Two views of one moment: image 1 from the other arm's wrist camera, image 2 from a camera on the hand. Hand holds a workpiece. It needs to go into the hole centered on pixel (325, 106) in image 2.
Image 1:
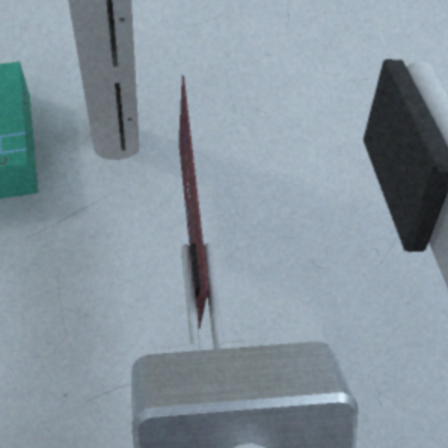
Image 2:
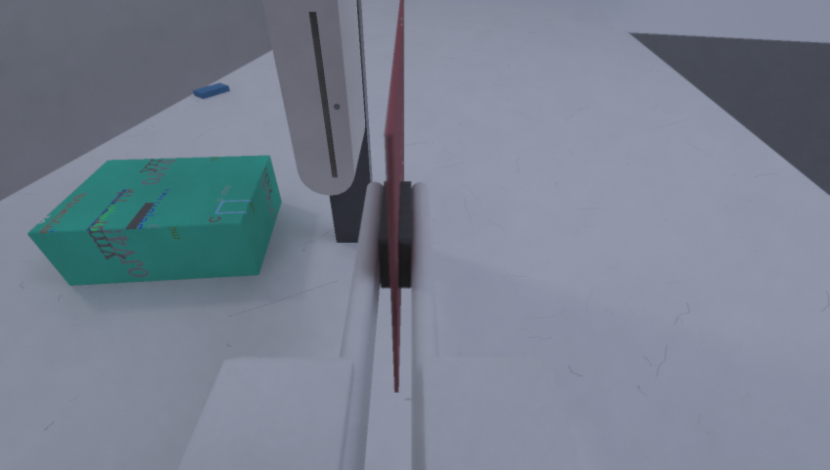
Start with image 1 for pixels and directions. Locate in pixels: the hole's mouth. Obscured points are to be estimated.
(120, 119)

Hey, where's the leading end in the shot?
(181, 111)

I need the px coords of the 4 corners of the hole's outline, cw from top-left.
(114, 83), (119, 82), (125, 150), (121, 150)

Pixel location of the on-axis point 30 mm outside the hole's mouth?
(124, 181)

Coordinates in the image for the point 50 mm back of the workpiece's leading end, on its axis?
(192, 220)

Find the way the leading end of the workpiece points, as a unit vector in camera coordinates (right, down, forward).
[-0.08, -0.88, 0.48]

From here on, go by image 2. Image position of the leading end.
(402, 89)

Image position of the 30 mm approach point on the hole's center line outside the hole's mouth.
(305, 147)

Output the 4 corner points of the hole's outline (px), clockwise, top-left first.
(308, 12), (316, 12), (337, 177), (332, 177)

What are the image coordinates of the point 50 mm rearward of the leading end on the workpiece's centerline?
(399, 173)

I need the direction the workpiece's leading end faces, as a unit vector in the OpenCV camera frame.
[-0.01, -0.65, 0.76]

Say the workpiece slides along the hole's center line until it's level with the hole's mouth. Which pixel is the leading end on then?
(403, 87)

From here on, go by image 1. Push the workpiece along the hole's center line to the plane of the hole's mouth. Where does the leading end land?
(180, 107)

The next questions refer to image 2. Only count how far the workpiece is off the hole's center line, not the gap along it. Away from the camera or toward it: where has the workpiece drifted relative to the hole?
Toward it

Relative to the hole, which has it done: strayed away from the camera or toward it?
toward

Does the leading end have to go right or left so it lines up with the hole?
Left

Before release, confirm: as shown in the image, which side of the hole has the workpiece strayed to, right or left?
Right

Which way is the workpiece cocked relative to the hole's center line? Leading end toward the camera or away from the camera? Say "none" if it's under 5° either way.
none

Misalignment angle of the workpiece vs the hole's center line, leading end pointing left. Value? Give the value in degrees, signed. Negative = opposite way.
0

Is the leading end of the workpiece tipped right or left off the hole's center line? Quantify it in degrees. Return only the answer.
0°

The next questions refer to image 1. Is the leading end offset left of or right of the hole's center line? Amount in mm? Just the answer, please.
Right, 26.2 mm

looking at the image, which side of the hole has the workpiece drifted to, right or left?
right

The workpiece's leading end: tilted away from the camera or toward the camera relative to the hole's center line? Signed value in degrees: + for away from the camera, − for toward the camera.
-1
